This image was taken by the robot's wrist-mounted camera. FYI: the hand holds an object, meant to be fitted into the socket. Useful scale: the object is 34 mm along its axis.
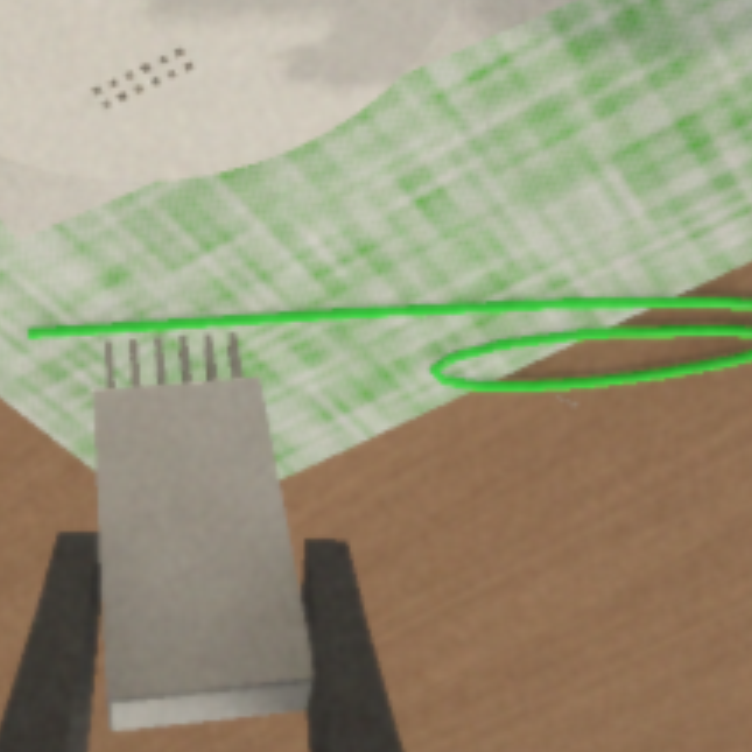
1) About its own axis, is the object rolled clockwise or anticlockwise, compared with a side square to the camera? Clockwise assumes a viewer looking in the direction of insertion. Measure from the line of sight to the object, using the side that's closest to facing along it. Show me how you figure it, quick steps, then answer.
Across its leading end, its midline runs from (104, 351) to (235, 341)
Square to the camera, that would run from (105, 354) to (235, 338)
So it's rolled about 4° clockwise
Answer: clockwise
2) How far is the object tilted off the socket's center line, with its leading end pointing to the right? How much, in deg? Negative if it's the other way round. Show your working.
Leading end at (170, 346)
30 mm back along its center line: (205, 653)
If it were straight, that would be at (177, 635)
The difference has a component of 27.9 px to the right
At about 12.38 px/mm, that's 27.9 / 12.38 = 2.3 mm
Its back end leans asin(2.3 / 30) = 4° that way, so its leading end points to the left
Answer: -4
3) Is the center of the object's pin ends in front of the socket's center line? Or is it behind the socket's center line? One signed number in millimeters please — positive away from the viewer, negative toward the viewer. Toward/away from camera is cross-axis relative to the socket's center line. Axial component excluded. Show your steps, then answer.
Leading end at (170, 346), socket at (142, 79)
Gap along the axis ≈ 43.6 mm
Pushed straight in, it lands at (164, 100)
Its miss has a component of 21.4 px away from the viewer
Scale that way ≈ 6.06 px/mm
Offset = 21.4 / 6.06 = 3.5 mm
Answer: 3.5
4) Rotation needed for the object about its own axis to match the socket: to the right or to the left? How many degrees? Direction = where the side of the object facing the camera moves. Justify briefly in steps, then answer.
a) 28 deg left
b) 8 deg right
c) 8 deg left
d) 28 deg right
Across its leading end, its midline runs from (104, 351) to (235, 341)
Matched to the socket, that would run from (113, 368) to (228, 322)
So it's rolled about 28° to the right
Answer: a
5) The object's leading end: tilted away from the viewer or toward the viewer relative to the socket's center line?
toward
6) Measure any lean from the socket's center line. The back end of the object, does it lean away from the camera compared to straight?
Yes
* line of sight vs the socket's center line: 34 deg
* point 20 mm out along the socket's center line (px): (141, 173)
